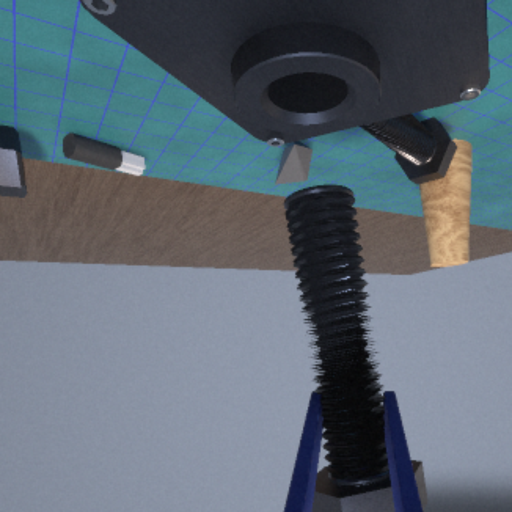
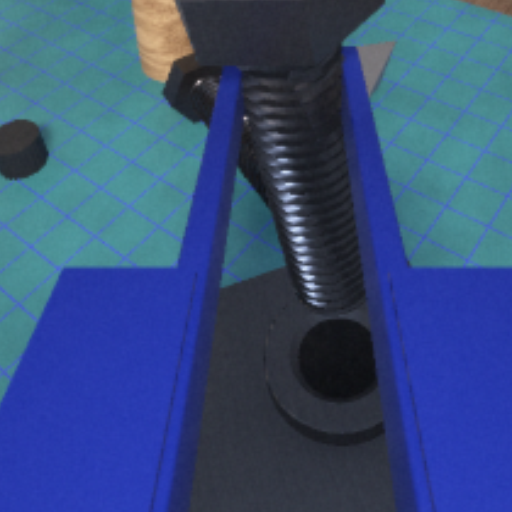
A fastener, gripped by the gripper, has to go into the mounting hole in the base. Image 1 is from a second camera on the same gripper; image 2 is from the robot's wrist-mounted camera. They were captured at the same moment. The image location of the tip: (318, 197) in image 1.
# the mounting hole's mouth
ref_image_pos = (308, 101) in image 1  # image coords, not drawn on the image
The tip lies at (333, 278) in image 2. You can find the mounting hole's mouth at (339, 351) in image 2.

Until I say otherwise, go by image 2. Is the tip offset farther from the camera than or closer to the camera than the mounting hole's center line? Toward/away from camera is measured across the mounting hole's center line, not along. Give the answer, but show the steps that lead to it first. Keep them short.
Image 2: tip at (333, 278), mounting hole at (339, 351)
Image 1: tip at (318, 197), mounting hole at (308, 101)
Let g be the gap along the axis, d the offset away from image 2's camera, and s the offset to the right in image 2
s ≈ -0.2 mm
In image 2 it looks 15.3 mm out along the axis: 0.48 g + 0.87 d = 15.3
In image 1 it looks 22.1 mm out along the axis: 0.89 g + 0.45 d + 0.03 s = 22.1
Solving: g = 22.1 mm, d = 5.4 mm
So: Farther

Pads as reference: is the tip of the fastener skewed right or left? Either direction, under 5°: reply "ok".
Right

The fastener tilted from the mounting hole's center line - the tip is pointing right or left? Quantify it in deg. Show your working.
Tip at (333, 278)
50 mm back along its center line: (301, 123)
If it were straight, that would be at (322, 121)
The difference has a component of 21.5 px left
At about 5.27 px/mm, that's 21.5 / 5.27 = 4.1 mm
Its rear end leans asin(4.1 / 50) = 5° that way, so its tip points right
So: Right, 5°
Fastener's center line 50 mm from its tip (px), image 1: (347, 379)
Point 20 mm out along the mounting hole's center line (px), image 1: (315, 182)
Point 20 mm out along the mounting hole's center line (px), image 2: (335, 304)
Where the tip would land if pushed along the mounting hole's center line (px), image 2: (336, 331)
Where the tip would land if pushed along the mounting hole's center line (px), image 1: (311, 111)

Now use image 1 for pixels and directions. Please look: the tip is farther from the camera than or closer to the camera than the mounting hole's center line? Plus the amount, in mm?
Farther, 5.2 mm

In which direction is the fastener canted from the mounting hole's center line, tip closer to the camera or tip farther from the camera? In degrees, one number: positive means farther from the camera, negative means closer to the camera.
1
